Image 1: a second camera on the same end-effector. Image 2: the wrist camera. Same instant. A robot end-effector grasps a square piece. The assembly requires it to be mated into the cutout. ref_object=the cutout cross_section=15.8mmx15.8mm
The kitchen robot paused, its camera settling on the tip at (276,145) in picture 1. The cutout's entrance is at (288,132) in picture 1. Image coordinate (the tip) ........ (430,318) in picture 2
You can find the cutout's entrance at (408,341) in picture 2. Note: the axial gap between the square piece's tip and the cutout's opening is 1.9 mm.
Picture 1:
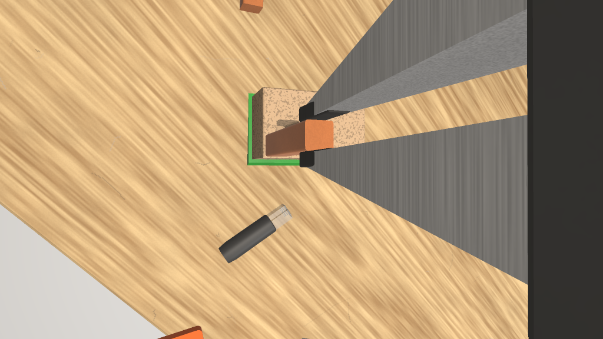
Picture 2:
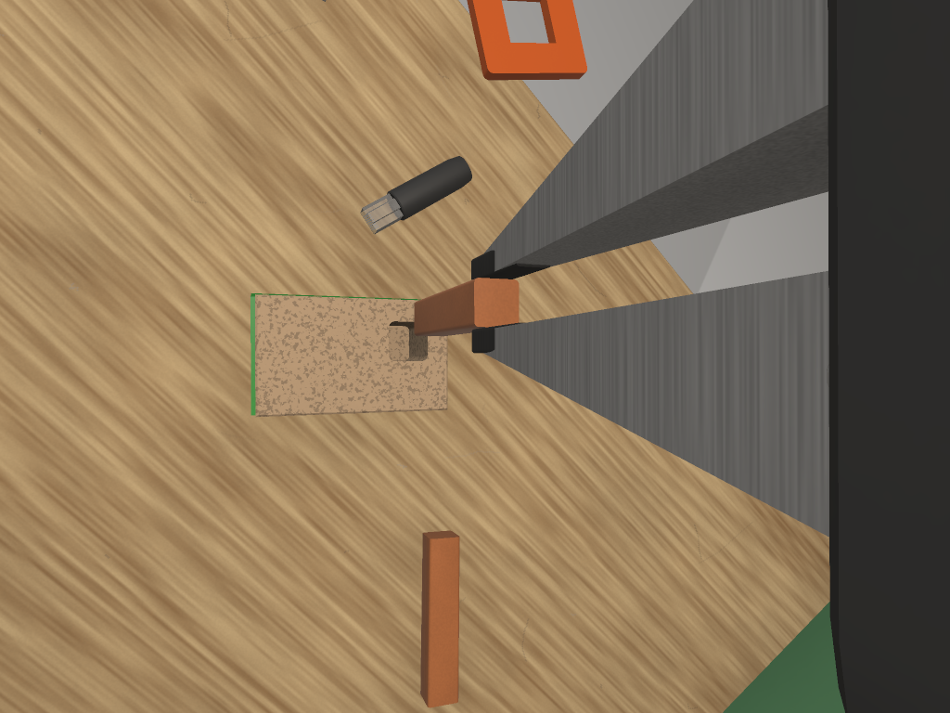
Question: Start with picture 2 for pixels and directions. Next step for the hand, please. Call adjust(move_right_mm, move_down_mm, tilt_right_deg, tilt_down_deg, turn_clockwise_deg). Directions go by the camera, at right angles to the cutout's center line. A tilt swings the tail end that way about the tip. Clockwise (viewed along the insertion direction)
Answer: adjust(-8.8, 9.1, 0, 0, 0)
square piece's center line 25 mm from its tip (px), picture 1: (288,142)
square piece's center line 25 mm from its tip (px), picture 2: (449,314)
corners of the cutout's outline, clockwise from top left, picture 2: (388,321), (427,322), (427,361), (388,361)
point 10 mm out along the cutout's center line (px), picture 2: (414,340)
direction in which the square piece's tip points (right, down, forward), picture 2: [-0.35, 0.00, 0.94]
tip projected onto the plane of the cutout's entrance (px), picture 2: (429,319)
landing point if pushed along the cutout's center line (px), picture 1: (275,145)
